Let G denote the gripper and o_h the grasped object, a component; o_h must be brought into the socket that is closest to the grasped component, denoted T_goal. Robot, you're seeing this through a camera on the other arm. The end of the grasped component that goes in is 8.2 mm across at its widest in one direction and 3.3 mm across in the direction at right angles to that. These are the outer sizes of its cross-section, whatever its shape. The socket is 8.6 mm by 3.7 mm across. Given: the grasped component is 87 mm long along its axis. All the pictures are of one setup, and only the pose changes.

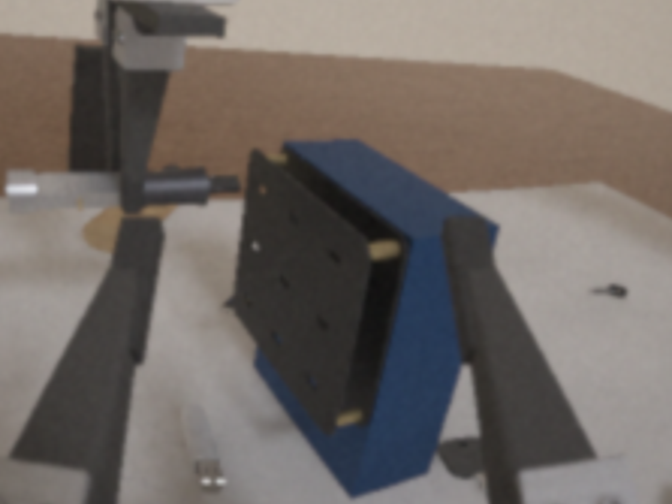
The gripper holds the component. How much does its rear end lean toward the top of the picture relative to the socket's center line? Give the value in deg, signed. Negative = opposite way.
-0.7
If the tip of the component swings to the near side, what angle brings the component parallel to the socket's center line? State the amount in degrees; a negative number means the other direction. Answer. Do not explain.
-5.0
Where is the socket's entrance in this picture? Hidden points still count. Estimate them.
[260, 189]
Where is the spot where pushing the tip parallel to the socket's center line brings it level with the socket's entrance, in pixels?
[264, 183]

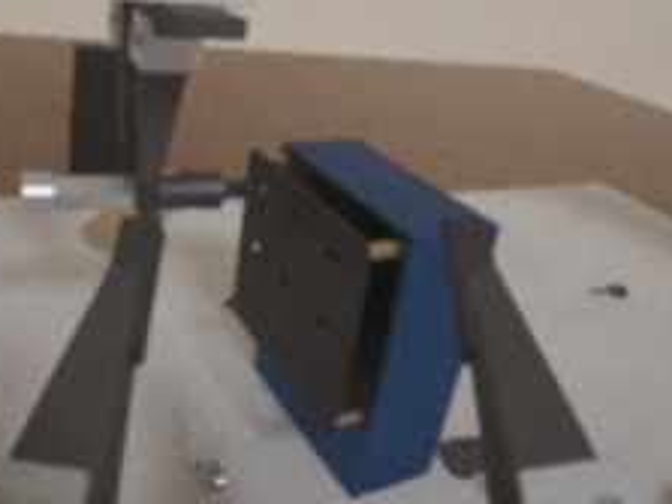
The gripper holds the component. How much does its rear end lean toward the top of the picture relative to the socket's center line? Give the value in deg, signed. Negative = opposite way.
0.0
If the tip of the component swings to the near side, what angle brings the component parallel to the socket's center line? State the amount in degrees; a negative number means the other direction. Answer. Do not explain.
0.0
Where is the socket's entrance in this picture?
[260, 189]
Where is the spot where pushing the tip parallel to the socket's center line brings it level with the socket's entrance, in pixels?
[264, 187]
